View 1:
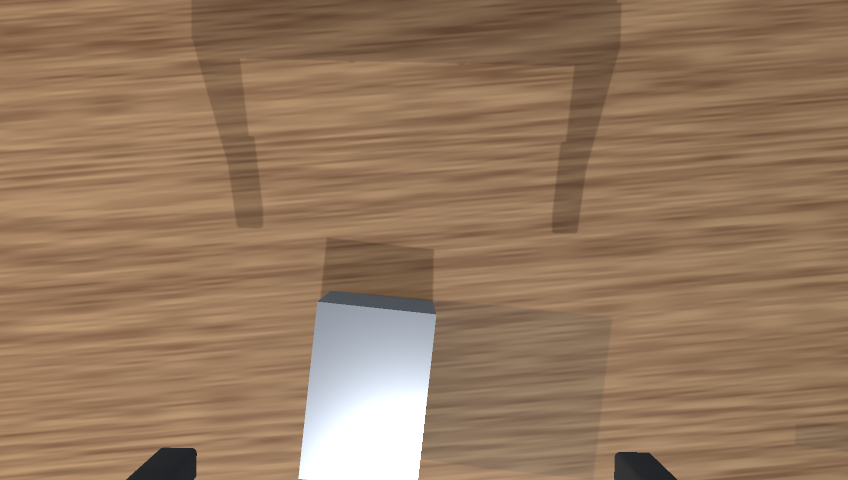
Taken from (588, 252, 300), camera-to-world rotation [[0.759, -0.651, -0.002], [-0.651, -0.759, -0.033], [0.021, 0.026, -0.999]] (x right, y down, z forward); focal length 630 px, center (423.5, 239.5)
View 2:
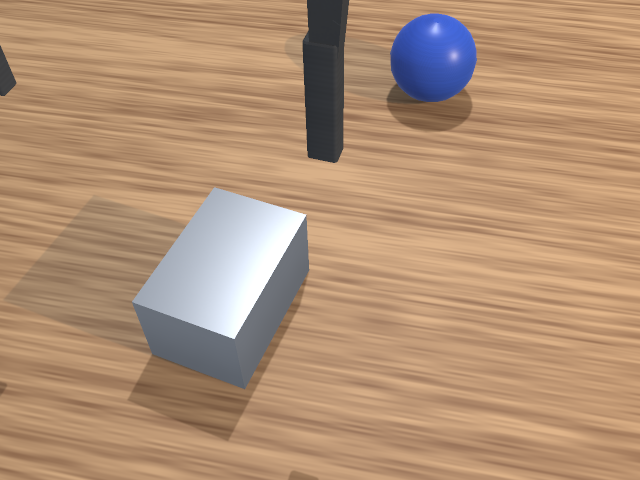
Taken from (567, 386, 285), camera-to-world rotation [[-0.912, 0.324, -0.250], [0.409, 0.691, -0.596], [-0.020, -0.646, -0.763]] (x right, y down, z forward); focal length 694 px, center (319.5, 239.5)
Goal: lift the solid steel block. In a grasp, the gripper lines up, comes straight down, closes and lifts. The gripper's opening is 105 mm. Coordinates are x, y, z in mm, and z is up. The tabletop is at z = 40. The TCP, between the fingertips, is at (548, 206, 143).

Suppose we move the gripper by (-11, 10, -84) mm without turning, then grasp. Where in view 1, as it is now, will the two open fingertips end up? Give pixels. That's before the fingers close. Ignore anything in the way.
(234, 378) and (506, 381)

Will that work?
Yes
